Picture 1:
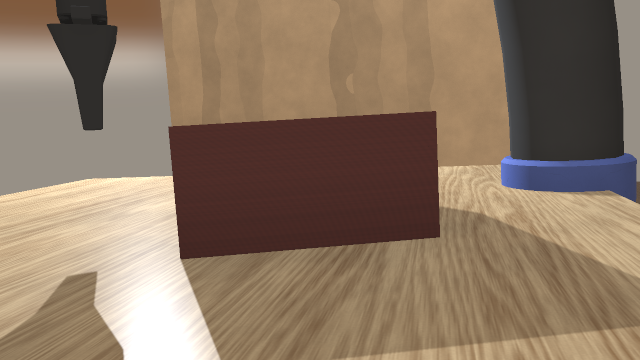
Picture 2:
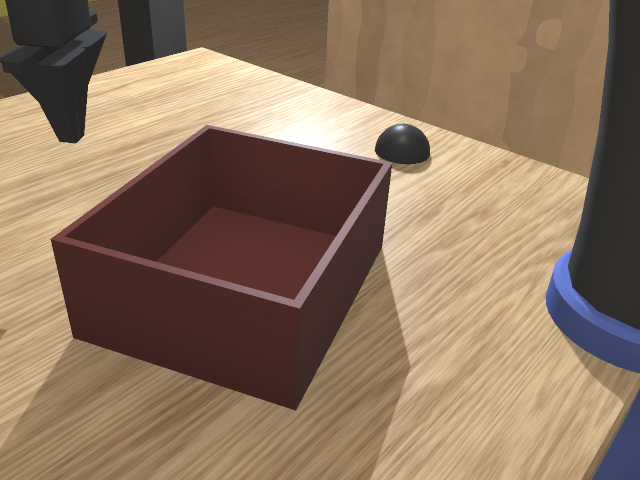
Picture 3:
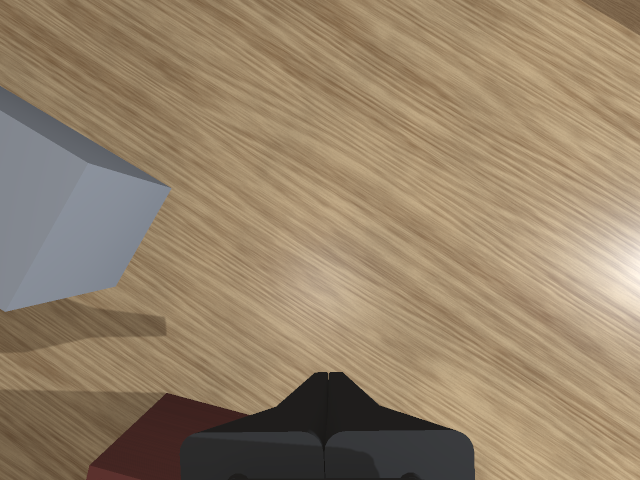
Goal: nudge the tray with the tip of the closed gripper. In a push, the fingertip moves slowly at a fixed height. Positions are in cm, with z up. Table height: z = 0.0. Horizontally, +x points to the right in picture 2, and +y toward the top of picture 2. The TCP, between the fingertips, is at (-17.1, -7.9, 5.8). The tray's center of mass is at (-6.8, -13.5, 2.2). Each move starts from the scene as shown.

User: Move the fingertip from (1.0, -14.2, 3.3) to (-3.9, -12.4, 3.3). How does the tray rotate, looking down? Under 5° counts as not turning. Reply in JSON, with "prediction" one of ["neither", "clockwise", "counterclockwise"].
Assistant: {"prediction": "counterclockwise"}

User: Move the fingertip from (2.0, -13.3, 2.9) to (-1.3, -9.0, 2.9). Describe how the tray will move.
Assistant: It slides, and turns counterclockwise by about 20° (seen from above).

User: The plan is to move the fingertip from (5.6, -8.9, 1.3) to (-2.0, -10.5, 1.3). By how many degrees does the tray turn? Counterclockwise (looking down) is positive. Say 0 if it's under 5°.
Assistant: 14
